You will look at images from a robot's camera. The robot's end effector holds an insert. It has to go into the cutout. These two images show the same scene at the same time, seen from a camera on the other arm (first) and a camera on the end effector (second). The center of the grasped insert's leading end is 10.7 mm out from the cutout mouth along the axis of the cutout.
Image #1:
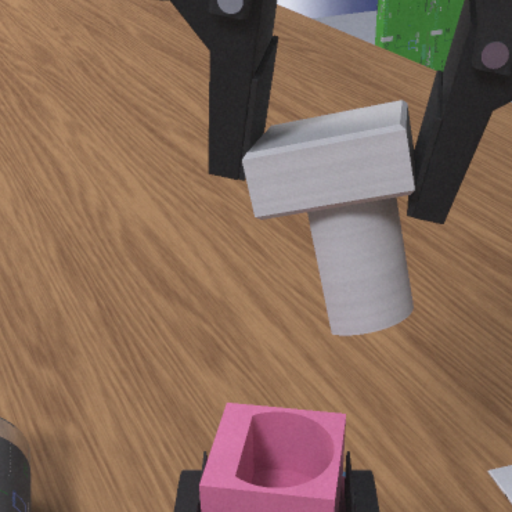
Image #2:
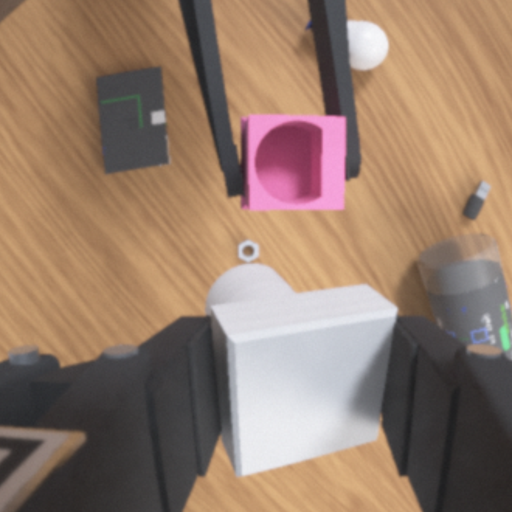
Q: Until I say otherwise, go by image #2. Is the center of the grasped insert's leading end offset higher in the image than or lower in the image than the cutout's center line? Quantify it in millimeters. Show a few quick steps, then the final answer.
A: Tip at (248, 305), cutout at (297, 162)
Gap along the axis ≈ 10.7 mm
Pushed straight in, it lands at (245, 294)
Its miss has a component of 131.1 px down in the image
Scale that way ≈ 3.62 px/mm
Offset = 131.1 / 3.62 = 36.2 mm
Answer: 36.2 mm lower

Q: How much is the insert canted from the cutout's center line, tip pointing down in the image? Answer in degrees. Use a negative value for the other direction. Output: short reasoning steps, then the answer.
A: Tip at (248, 305)
30 mm back along its center line: (290, 364)
If it were straight, that would be at (257, 348)
The difference has a component of 19.9 px down in the image
At about 4.54 px/mm, that's 19.9 / 4.54 = 4.4 mm
Its back end leans asin(4.4 / 30) = 8° that way, so its tip points up in the image
Answer: -8

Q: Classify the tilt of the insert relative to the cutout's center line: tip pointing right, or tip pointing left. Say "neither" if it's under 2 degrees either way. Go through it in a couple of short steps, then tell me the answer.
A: Tip at (248, 305)
30 mm back along its center line: (290, 364)
If it were straight, that would be at (257, 348)
The difference has a component of 33.9 px right
At about 4.92 px/mm, that's 33.9 / 4.92 = 6.9 mm
Its back end leans asin(6.9 / 30) = 13° that way, so its tip points left
Answer: Left

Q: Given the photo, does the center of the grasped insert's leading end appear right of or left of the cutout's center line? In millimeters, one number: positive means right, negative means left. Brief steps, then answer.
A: Tip at (248, 305), cutout at (297, 162)
Gap along the axis ≈ 10.7 mm
Pushed straight in, it lands at (245, 294)
Its miss has a component of 54.2 px left
Scale that way ≈ 3.67 px/mm
Offset = 54.2 / 3.67 = 14.8 mm
Answer: -14.8

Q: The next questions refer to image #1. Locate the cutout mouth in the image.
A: (276, 447)

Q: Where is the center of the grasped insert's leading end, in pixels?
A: (363, 313)

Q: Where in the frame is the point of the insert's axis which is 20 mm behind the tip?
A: (348, 230)

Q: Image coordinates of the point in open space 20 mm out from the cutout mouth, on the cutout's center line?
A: (276, 366)

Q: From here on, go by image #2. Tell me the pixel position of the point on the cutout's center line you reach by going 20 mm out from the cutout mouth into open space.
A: (311, 161)

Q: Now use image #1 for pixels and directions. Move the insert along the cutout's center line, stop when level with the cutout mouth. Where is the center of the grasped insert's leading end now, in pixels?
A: (360, 352)
